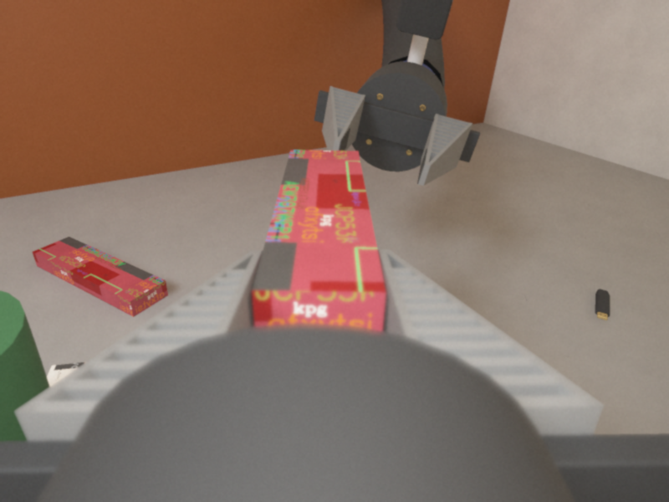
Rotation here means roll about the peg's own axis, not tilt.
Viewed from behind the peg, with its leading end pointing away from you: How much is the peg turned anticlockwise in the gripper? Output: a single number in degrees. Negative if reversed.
-2
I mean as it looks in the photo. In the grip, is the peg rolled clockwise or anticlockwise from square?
clockwise
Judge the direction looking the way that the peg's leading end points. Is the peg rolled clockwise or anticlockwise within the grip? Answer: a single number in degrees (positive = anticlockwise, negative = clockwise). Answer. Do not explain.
-2
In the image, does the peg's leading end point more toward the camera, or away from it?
away
